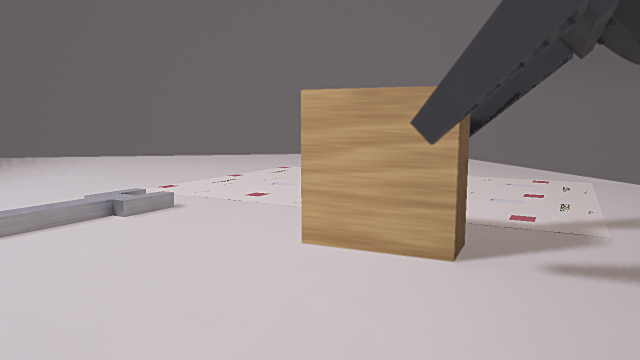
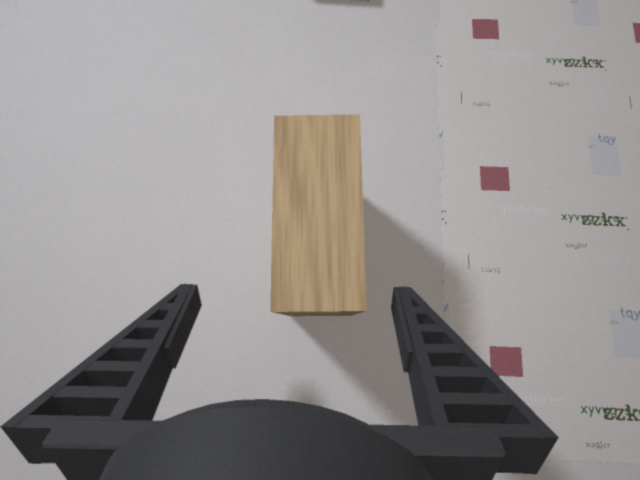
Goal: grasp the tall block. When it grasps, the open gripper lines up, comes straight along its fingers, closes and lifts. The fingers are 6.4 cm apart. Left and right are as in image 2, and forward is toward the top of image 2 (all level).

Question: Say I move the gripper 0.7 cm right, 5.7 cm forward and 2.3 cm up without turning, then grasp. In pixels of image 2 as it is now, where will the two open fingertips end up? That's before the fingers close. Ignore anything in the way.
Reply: [212, 101] and [421, 102]

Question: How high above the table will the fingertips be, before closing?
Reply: 7.0 cm

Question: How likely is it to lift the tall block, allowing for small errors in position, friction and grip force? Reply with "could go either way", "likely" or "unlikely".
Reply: unlikely

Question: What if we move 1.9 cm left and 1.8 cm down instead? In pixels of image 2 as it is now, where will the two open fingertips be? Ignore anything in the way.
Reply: [165, 298] and [333, 300]

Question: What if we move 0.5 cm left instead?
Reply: [184, 294] and [376, 297]

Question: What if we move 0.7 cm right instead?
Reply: [221, 294] and [413, 297]

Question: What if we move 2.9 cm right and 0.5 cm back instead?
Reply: [285, 310] and [479, 312]
